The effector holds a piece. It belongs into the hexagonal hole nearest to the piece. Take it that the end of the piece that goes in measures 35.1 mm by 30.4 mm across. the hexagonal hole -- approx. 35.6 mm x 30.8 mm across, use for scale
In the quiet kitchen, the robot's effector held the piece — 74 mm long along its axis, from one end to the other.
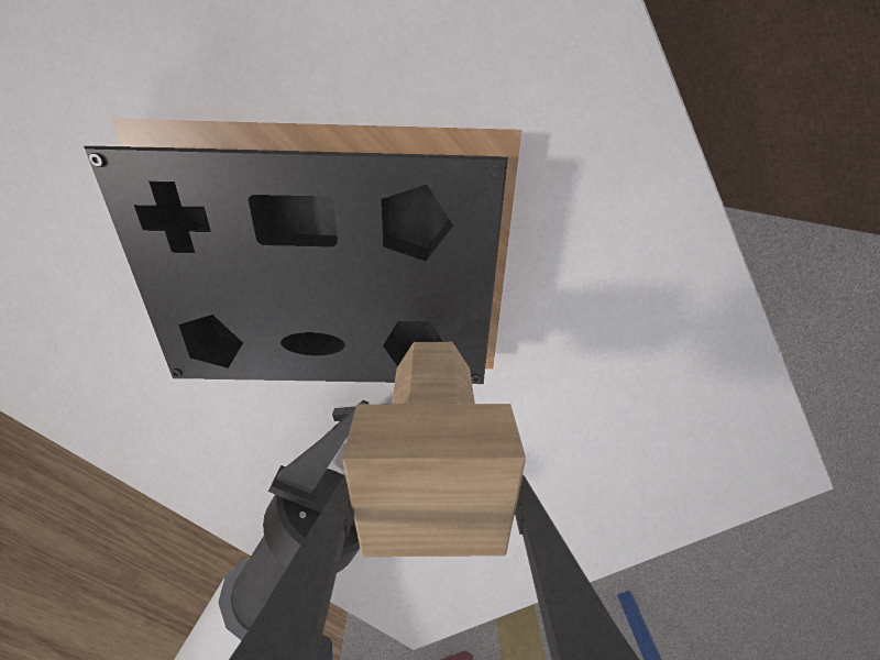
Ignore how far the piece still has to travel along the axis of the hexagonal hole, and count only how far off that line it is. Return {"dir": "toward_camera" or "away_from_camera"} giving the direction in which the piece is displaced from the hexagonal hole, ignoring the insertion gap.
{"dir": "toward_camera"}
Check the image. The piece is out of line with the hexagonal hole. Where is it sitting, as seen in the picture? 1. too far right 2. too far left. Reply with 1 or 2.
1
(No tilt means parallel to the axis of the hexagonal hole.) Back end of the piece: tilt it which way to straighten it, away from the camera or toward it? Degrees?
Toward the camera, 3.9°
